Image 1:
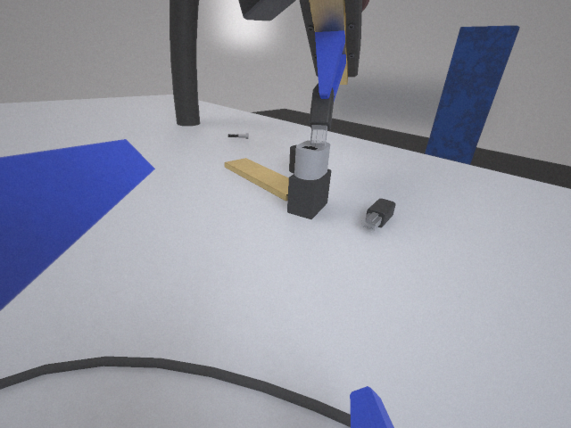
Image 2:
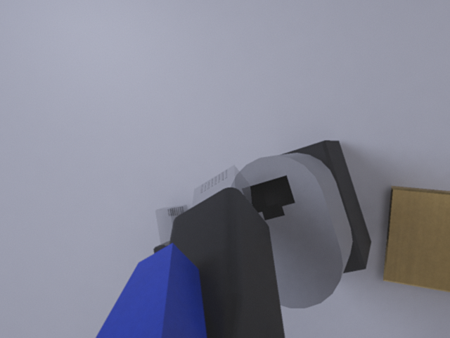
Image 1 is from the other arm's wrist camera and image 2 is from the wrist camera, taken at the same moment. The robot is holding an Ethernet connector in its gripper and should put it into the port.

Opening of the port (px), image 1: (310, 148)
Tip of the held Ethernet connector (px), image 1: (317, 144)
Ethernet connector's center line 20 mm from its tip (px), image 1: (320, 120)
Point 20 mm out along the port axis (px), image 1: (312, 123)
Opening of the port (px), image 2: (267, 195)
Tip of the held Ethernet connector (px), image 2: (222, 186)
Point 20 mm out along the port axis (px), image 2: (239, 207)
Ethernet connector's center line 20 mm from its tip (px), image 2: (221, 241)
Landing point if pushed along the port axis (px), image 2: (230, 184)
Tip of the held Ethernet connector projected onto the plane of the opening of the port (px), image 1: (317, 151)
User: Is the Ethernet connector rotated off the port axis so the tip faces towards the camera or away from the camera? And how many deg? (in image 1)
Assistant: 34° towards
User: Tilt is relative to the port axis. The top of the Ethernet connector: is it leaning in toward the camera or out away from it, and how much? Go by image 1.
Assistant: Out away from the camera, 34 degrees
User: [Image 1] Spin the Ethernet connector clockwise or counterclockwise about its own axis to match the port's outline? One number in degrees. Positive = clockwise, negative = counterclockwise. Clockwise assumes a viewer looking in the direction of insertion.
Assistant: 12
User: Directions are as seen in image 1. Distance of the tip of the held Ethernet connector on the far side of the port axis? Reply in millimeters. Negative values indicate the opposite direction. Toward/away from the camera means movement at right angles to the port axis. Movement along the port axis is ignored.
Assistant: -8.1
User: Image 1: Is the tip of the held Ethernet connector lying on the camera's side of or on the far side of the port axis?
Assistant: Camera's side
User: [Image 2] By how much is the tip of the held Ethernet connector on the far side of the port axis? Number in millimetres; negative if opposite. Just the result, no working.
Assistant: 8.4
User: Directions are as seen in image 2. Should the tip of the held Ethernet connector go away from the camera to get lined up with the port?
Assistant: No
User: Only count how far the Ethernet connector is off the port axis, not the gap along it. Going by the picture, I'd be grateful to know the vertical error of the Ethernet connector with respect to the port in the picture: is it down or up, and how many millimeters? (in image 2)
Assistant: Up, 5.6 mm
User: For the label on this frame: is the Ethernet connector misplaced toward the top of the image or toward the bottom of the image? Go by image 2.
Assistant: Top
